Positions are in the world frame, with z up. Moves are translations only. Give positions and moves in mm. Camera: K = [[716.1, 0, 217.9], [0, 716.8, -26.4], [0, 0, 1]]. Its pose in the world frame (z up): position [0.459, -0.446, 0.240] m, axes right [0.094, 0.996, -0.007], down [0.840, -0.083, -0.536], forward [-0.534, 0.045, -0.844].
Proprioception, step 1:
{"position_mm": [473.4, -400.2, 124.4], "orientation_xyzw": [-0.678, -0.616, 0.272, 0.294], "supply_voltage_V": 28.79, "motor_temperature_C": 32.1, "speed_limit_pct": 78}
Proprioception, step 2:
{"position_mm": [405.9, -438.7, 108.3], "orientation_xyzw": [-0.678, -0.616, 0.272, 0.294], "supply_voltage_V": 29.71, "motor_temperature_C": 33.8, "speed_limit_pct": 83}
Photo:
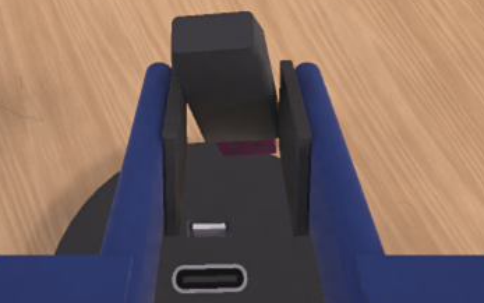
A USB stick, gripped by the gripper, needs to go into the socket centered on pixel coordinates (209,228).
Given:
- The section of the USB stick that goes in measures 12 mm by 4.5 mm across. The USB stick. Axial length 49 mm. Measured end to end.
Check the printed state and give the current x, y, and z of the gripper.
[405.9, -438.7, 108.3]
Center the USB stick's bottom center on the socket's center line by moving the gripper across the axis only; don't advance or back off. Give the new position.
[405.8, -448.7, 108.3]
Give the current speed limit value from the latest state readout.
83%
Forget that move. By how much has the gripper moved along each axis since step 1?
[-67.5, -38.5, -16.1]
